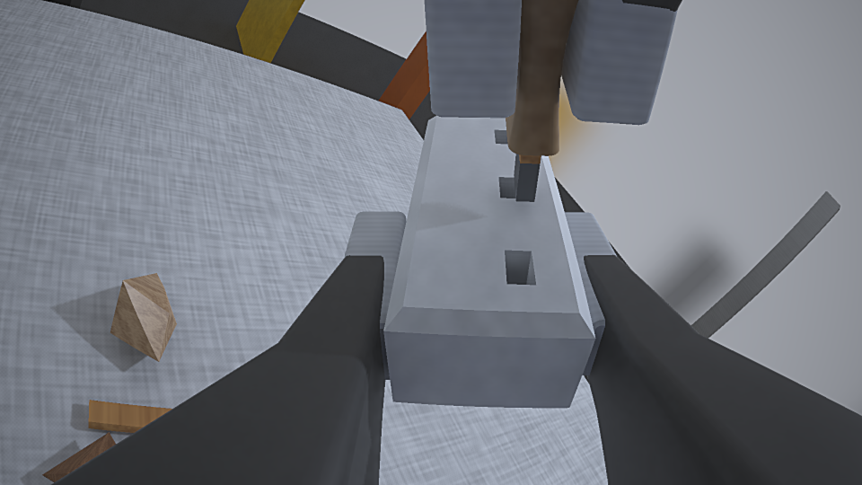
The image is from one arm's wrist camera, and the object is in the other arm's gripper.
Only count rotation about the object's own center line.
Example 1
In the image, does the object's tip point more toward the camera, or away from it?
away
